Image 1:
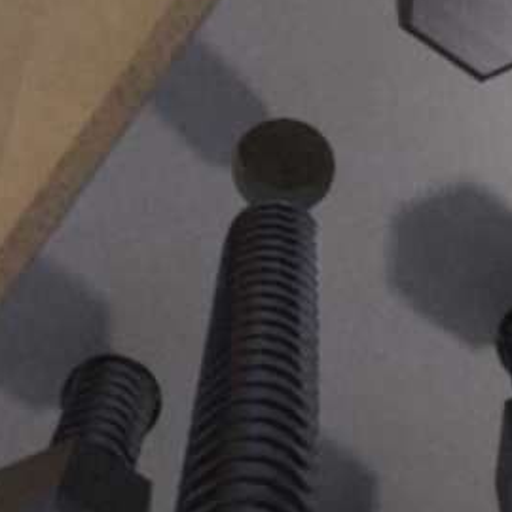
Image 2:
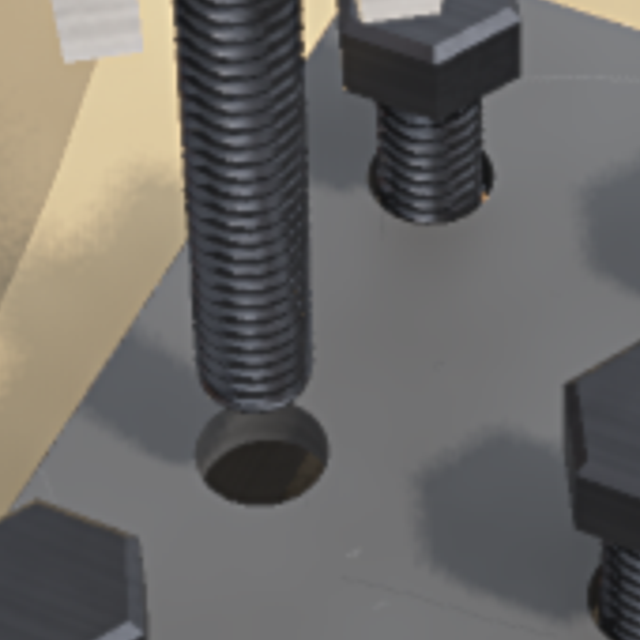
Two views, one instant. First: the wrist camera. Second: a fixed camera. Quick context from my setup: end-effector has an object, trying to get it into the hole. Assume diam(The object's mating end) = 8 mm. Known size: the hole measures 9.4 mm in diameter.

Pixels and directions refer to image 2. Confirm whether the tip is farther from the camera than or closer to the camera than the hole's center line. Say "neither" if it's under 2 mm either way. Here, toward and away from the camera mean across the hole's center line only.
neither
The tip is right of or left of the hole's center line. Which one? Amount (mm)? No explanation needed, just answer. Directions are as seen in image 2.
0.0 mm
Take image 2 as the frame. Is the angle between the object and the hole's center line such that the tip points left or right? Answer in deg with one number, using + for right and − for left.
-2
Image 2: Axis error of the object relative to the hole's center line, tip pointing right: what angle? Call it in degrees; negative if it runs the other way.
-2
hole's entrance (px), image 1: (283, 167)
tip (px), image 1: (273, 241)
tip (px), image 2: (254, 371)
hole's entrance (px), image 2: (261, 451)
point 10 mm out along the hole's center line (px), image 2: (253, 363)
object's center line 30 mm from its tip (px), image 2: (240, 65)
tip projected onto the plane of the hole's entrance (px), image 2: (263, 466)
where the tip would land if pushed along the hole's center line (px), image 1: (282, 180)
